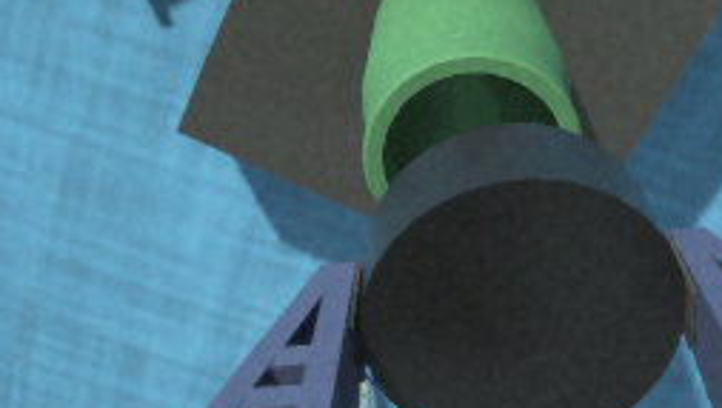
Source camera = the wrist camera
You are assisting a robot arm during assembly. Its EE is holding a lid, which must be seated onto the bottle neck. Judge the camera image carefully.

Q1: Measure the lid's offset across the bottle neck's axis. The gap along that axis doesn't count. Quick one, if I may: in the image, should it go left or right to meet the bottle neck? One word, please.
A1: left
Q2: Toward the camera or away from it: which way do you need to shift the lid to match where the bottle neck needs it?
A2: Toward
